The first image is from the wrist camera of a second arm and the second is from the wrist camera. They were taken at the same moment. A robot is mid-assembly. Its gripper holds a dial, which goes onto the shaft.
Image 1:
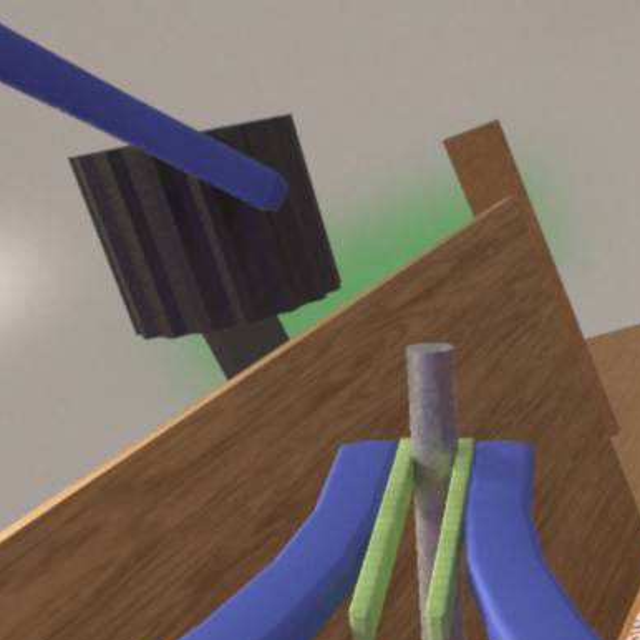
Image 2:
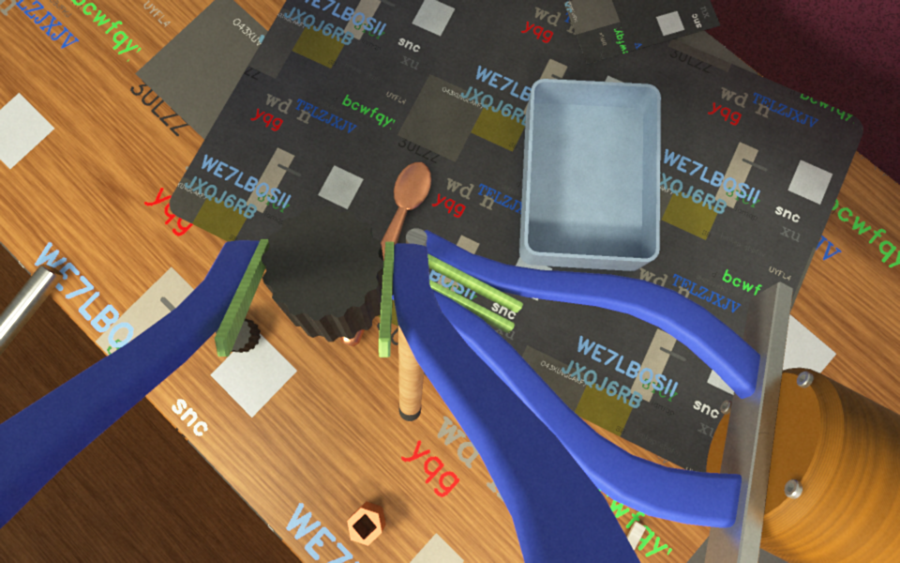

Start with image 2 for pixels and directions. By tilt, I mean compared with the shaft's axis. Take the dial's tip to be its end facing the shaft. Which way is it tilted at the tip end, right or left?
right
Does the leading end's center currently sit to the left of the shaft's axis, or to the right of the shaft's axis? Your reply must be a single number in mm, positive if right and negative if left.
-22.4
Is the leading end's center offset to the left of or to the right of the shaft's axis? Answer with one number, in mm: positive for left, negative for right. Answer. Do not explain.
22.4
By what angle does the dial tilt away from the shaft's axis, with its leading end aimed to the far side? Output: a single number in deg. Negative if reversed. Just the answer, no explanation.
12.0
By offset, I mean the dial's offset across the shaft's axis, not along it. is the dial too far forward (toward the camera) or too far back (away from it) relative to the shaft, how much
too far forward, 17.2 mm
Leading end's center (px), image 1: (241, 307)
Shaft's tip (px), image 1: (430, 347)
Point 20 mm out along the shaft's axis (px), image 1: (422, 181)
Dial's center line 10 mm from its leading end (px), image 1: (216, 232)
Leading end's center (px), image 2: (335, 290)
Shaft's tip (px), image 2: (416, 237)
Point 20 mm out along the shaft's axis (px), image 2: (418, 191)
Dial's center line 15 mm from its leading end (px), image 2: (327, 271)
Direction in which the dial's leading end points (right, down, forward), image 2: [-0.06, 0.31, 0.95]
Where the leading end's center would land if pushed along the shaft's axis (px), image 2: (337, 296)
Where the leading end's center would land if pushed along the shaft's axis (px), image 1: (244, 329)
